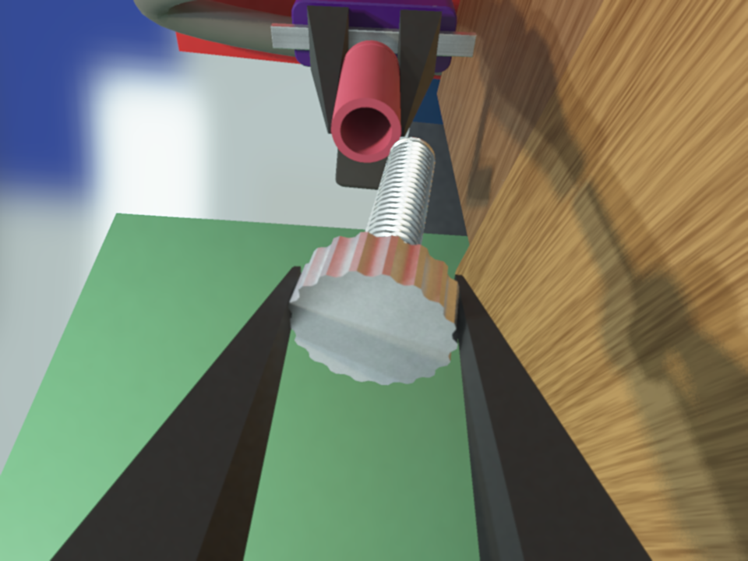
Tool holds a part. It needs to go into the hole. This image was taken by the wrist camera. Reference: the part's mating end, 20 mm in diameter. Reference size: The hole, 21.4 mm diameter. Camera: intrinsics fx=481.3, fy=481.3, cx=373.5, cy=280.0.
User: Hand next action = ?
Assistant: Swing the part's back end 9 degrees to the right, pivoting on its leading end. Shift the part 19.4 mm to the left and 9.6 mm nearer to the camera. Then guide it straight in.
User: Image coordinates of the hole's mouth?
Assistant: [365, 131]
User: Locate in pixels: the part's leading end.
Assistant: [412, 158]
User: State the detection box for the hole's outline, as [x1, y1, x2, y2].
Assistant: [340, 107, 391, 154]
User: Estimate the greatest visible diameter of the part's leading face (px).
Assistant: 43
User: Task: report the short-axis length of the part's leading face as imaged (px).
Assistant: 38
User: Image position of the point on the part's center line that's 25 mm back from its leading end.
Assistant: [404, 191]
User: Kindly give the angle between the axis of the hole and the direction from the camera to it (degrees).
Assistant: 28
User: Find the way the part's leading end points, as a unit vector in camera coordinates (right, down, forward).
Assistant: [0.18, -0.69, 0.70]
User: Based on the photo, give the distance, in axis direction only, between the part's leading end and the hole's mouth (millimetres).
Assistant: 4.2
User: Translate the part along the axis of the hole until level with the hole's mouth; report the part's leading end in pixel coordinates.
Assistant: [411, 152]
